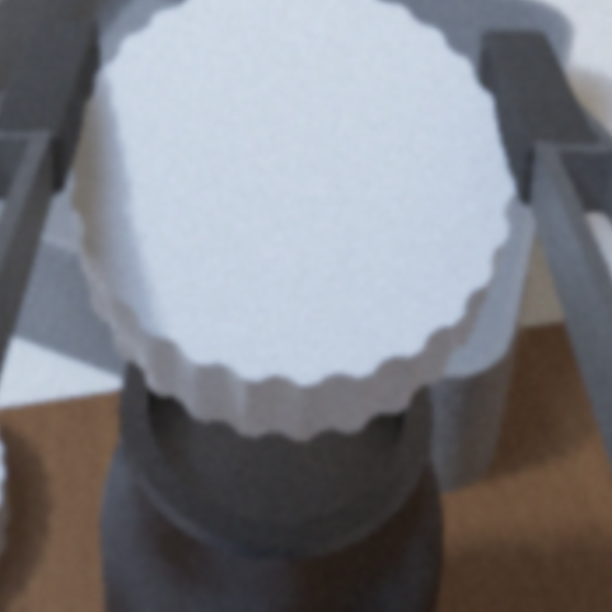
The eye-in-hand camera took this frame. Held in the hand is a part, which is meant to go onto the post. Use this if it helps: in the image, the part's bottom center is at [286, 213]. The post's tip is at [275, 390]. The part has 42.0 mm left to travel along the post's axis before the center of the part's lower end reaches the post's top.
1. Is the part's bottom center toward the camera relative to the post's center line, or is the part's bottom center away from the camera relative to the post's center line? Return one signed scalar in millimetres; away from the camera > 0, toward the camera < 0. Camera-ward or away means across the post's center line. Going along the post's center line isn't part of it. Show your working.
Bottom at [286, 213], post at [275, 390]
Gap along the axis ≈ 42.0 mm
Pushed straight on, it lands at [279, 422]
Its miss has a component of 31.7 px toward the camera
Scale that way ≈ 5.98 px/mm
Offset = 31.7 / 5.98 = 5.3 mm
=> -5.3

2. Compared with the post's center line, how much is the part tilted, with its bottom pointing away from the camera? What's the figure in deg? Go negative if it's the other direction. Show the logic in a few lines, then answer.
If it were straight, the part would be seen about 45° from end-on
It's seen about 28° from end-on
Its top leans 45 - 28 = 17° toward the camera, so its bottom points away from the camera
=> 17

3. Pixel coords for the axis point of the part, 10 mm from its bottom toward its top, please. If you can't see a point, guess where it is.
[289, 174]

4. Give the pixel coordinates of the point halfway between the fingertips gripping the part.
[289, 51]

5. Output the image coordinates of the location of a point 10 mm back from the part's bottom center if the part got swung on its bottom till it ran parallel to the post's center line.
[288, 156]

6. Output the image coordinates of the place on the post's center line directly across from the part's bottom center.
[282, 184]

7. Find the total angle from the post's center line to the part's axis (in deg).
17
